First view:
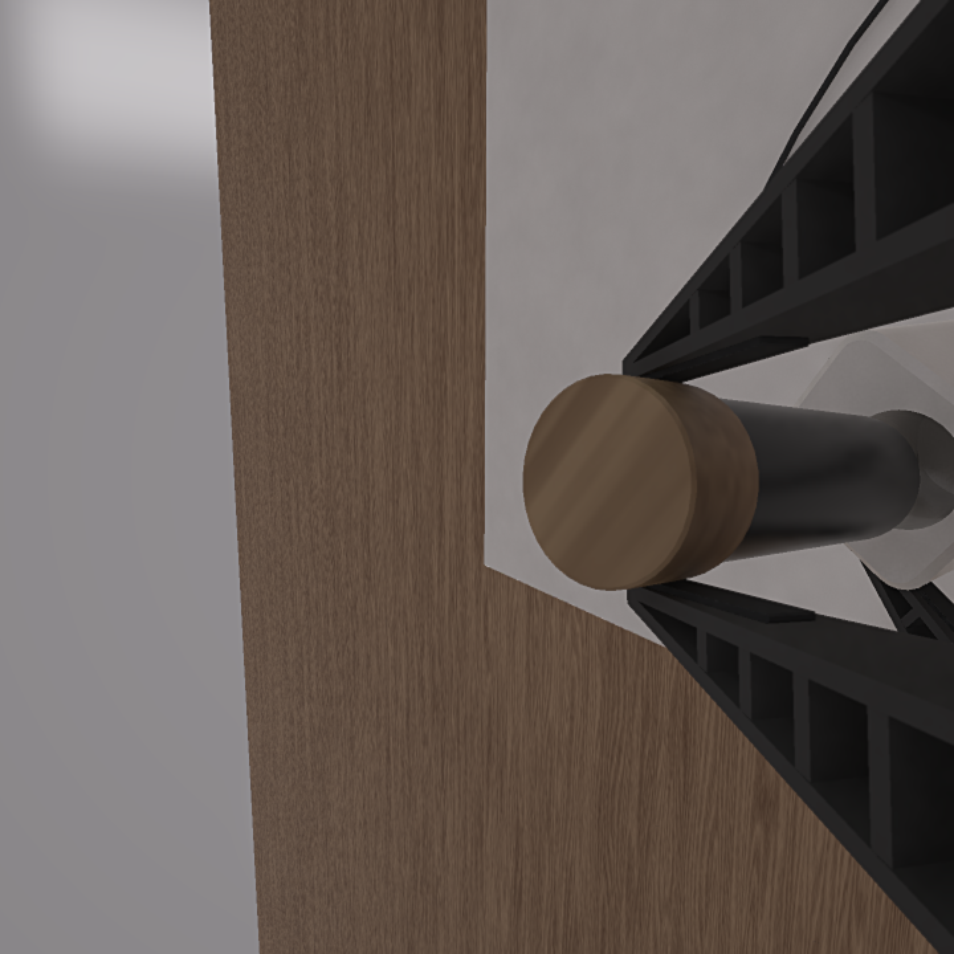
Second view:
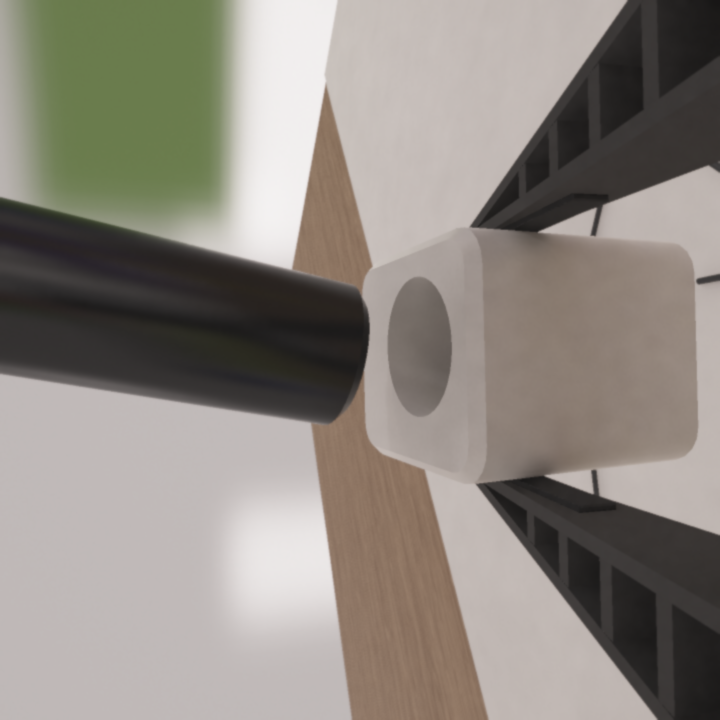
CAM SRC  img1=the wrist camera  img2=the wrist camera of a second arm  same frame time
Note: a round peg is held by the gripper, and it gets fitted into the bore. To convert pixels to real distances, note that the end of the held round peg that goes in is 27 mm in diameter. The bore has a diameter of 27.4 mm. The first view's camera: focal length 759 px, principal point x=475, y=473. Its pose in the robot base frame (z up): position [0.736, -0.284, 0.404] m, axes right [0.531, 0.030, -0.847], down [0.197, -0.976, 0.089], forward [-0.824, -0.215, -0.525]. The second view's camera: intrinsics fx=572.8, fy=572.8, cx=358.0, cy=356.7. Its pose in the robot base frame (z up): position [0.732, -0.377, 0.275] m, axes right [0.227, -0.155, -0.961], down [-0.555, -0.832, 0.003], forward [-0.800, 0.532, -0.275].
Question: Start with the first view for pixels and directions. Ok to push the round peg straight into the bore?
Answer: No. Swing the round peg's back end 6° toward the bottom of the picture and 10° to the far side, pivoting on its tip. Move the round peg 1.5 mm toward the bottom of the picture and 2.5 mm to the near side. Then slide it straight in.
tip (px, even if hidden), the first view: x=854, y=477
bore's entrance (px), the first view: x=899, y=470
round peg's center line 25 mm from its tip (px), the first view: x=803, y=478
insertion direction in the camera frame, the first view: [0.81, -0.17, 0.56]
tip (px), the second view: x=345, y=356
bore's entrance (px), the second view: x=416, y=347
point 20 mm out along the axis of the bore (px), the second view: x=317, y=348
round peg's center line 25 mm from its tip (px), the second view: x=213, y=329
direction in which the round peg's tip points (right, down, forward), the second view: [0.92, 0.19, 0.34]
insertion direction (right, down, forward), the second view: [0.93, -0.02, 0.36]
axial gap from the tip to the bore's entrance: 13.8 mm
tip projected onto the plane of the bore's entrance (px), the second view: x=410, y=354
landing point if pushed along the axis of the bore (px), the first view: x=886, y=467
